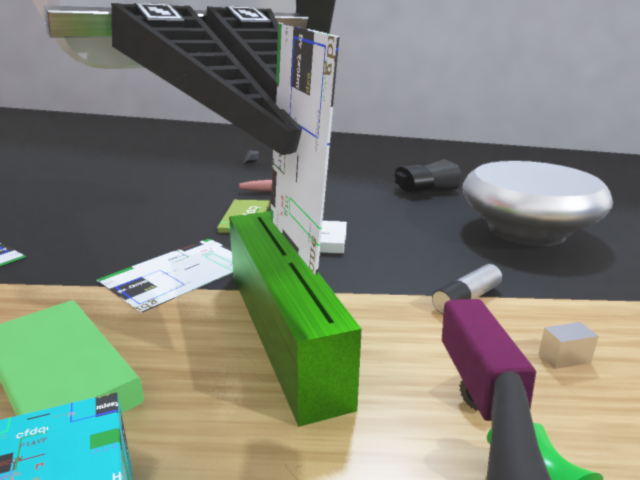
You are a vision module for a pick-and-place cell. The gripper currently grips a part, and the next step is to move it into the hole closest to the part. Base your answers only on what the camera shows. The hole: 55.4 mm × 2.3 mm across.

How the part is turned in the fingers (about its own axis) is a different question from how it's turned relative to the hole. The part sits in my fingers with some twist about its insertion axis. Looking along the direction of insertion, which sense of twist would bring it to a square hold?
Counterclockwise
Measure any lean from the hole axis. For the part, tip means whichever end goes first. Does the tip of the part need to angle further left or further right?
Further right
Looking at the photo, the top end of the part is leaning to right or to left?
right
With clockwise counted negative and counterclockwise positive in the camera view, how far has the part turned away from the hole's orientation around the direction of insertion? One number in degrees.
+3.5°
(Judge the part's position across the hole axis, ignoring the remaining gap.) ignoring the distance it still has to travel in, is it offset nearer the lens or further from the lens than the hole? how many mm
further from the lens, 2.9 mm
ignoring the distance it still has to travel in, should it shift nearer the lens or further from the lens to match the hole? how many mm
nearer the lens, 2.9 mm
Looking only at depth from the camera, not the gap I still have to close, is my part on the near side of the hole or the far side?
It's on the far side.
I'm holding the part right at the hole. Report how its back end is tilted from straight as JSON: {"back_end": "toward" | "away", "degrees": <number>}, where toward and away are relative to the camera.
{"back_end": "toward", "degrees": 2.3}
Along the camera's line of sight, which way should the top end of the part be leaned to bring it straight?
Away from the camera
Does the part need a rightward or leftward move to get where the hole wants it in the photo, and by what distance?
Rightward, 7.4 mm
